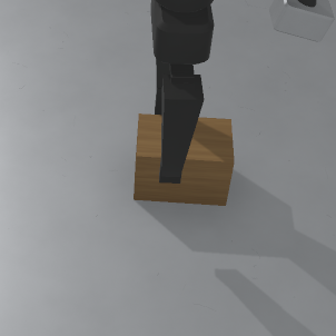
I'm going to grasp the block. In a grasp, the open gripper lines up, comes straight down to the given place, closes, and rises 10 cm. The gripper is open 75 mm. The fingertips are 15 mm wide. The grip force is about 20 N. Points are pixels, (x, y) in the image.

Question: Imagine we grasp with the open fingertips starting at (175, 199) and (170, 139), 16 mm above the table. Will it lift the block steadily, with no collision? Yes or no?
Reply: Yes
